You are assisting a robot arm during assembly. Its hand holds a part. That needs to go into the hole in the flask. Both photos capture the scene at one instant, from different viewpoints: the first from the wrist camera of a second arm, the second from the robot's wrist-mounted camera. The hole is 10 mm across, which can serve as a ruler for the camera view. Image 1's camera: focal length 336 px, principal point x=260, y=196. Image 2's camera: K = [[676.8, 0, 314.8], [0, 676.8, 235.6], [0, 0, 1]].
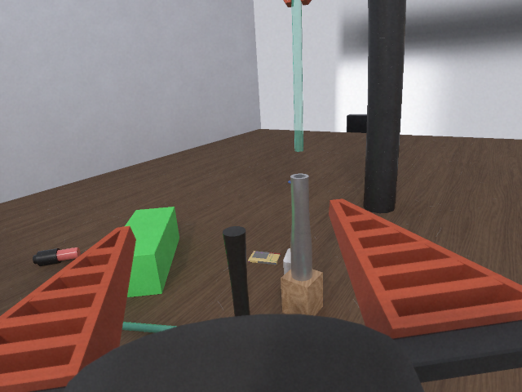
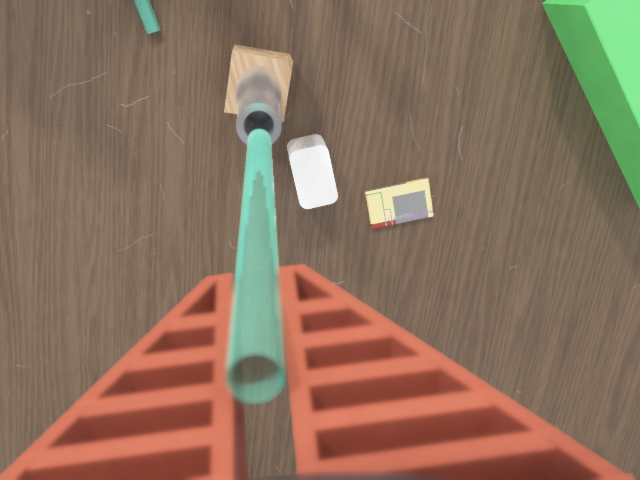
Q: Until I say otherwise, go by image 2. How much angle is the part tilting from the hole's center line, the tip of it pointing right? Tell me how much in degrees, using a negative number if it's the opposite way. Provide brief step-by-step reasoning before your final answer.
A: Tip at x=259, y=140
50 mm back along its center line: x=258, y=186
If it were straight, that would be at x=260, y=186
The difference has a component of 1.5 px left
At about 4.36 px/mm, that's 1.5 / 4.36 = 0.3 mm
Its rear end leans asin(0.3 / 50) = 0° that way
Answer: 0
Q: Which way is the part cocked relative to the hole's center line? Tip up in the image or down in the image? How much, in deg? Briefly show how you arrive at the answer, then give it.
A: Tip at x=259, y=140
50 mm back along its center line: x=258, y=186
If it were straight, that would be at x=260, y=186
The difference has a component of 0.1 px down in the image
At about 4.19 px/mm, that's 0.1 / 4.19 = 0.0 mm
Its rear end leans asin(0.0 / 50) = 0° that way
Answer: 0°
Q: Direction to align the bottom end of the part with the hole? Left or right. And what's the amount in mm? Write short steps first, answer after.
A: Tip at x=259, y=140, hole at x=258, y=125
Gap along the axis ≈ 21.1 mm
Pushed straight in, it lands at x=259, y=127
Its miss has a component of 0.2 px right
Scale that way ≈ 3.05 px/mm
Offset = 0.2 / 3.05 = 0.1 mm
Answer: Left, 0.1 mm
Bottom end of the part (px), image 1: x=299, y=150
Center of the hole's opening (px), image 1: x=299, y=176
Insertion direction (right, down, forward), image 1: [0.06, 0.94, 0.34]
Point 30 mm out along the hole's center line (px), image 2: x=259, y=145
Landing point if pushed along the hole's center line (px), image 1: x=299, y=176
